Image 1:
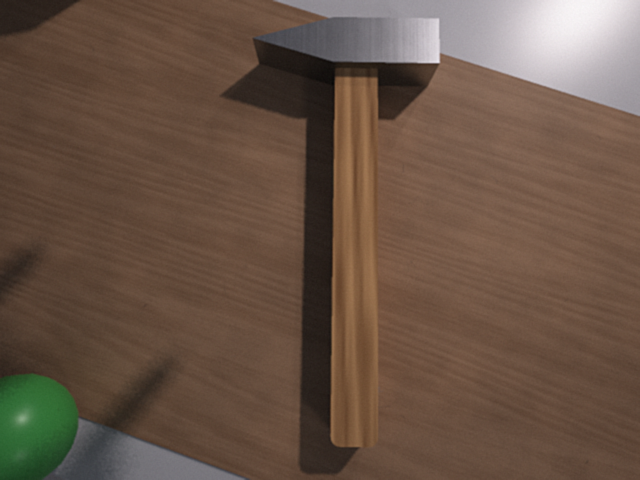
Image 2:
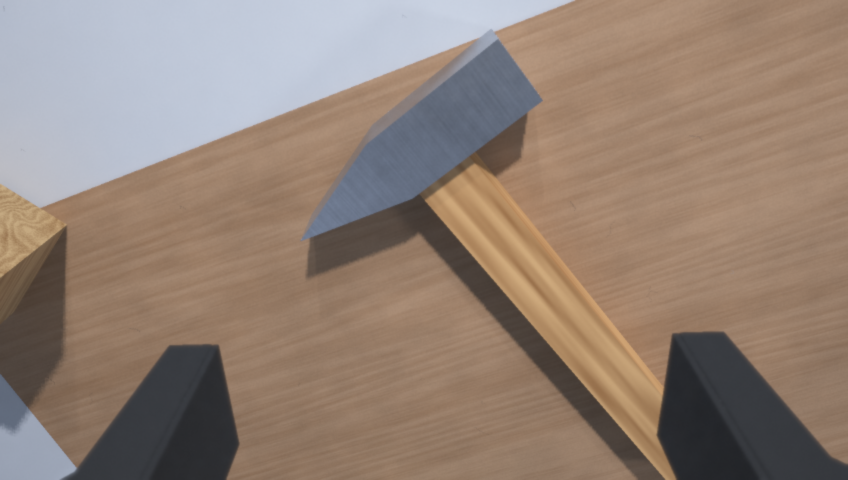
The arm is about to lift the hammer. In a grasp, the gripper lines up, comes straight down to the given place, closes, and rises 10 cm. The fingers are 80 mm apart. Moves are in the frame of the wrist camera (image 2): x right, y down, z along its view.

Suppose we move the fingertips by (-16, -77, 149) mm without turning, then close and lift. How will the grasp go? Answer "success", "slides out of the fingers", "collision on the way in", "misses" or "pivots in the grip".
collision on the way in
